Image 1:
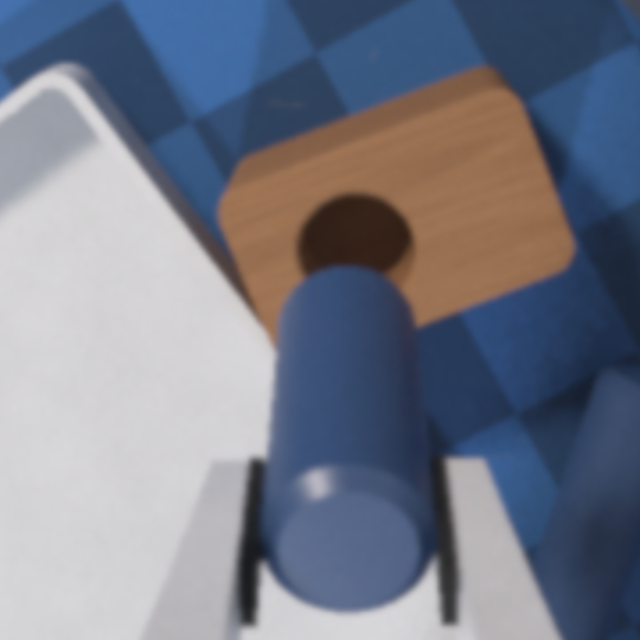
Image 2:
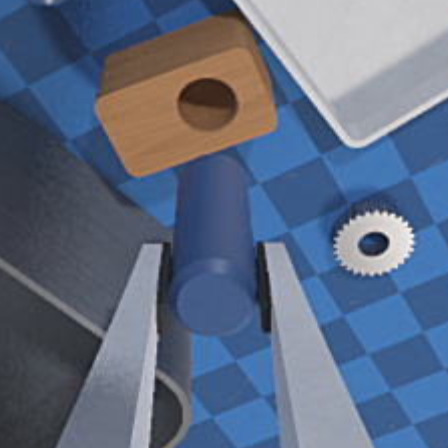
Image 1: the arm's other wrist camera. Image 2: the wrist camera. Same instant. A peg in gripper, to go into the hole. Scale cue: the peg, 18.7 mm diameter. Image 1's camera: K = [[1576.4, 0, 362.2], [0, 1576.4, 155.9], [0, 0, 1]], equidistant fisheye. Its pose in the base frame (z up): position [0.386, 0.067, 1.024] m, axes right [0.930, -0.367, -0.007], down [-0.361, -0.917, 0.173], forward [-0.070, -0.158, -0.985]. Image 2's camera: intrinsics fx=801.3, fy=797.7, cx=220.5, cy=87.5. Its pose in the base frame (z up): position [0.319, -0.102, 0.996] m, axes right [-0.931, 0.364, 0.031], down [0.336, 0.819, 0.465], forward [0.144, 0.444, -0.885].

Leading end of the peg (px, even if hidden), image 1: (346, 323)
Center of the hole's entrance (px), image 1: (357, 251)
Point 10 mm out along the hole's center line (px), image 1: (356, 266)
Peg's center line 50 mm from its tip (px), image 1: (348, 519)
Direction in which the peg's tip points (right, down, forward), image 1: [-0.01, -0.32, 0.95]
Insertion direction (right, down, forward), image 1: [0.01, -0.17, 0.98]
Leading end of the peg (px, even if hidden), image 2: (212, 182)
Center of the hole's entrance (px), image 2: (206, 105)
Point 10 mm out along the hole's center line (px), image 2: (207, 121)
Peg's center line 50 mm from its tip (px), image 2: (213, 286)
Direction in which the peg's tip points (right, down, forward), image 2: [-0.01, -0.32, 0.95]
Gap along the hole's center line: 42.6 mm
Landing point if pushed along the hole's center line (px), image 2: (209, 105)
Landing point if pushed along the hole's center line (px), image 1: (351, 251)
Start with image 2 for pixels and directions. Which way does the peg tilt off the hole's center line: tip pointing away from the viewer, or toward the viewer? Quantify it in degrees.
Away, 9 deg
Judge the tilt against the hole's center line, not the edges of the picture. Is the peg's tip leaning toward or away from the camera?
It's leaning away from the camera.
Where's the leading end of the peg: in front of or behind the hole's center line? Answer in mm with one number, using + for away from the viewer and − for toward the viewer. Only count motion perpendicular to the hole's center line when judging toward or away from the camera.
0.1
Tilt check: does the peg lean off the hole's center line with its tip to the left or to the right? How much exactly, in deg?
Right, 1 deg
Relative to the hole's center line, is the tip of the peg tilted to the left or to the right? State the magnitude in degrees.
Right, 1 deg
